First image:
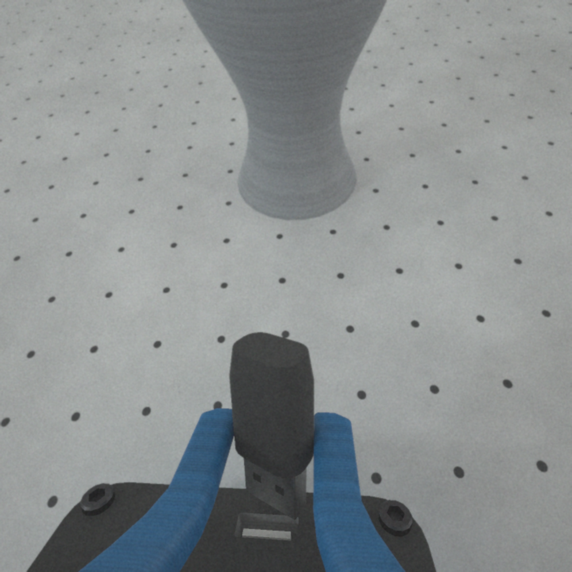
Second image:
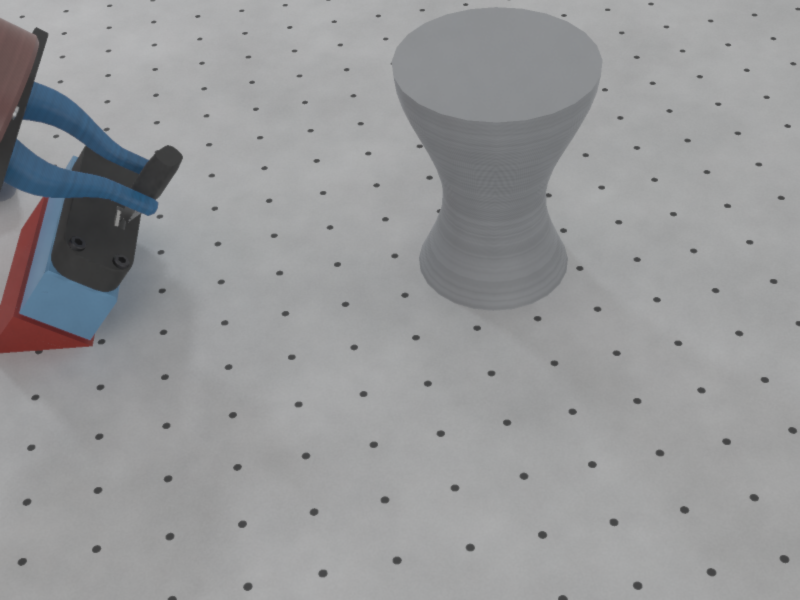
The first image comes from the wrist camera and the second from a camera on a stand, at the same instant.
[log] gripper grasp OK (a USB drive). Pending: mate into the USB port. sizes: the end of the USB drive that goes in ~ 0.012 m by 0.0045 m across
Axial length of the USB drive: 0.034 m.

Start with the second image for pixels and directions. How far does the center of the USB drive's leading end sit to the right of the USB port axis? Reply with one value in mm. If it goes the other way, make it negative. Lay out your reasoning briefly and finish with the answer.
Tip at (131, 213), USB port at (120, 217)
Gap along the axis ≈ 5.4 mm
Pushed straight in, it lands at (125, 222)
Its miss has a component of 6.4 px right
Scale that way ≈ 2.53 px/mm
Offset = 6.4 / 2.53 = 2.5 mm
=> 2.5
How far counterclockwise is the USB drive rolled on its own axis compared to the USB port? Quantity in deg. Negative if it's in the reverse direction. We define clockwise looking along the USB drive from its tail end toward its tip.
-28
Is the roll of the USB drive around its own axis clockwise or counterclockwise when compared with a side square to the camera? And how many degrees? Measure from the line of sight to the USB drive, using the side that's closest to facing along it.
Clockwise, 13°
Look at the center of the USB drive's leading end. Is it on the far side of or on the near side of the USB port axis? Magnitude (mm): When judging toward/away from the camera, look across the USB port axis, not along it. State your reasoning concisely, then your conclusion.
The second image: tip at (131, 213), USB port at (120, 217)
The first image: tip at (275, 496), USB port at (267, 526)
Let g be the gap along the axis, d the offset away from the second image's camera, and s the offset to the right in the second image
s ≈ 2.5 mm
In the second image it looks 3.6 mm out along the axis: 0.78 g + 0.62 d = 3.6
In the first image it looks 2.0 mm across the axis (right is positive): -0.91 d + 0.42 s = 2.0
Solving: g = 5.4 mm, d = -1.0 mm
=> Near side, 1.0 mm
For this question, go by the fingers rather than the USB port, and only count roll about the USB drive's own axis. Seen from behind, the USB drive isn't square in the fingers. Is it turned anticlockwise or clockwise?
clockwise
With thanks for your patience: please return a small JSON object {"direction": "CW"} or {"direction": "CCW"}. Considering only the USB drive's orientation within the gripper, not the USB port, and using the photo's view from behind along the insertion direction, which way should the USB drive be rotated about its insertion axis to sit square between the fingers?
{"direction": "CCW"}
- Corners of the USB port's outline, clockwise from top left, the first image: (239, 512), (298, 516), (297, 541), (234, 536)
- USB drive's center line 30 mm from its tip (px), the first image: (270, 368)
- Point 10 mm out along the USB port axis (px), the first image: (265, 488)
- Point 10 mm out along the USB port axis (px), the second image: (131, 201)
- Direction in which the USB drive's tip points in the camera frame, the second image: [-0.56, 0.63, 0.54]
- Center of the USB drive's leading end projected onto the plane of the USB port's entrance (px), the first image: (276, 516)
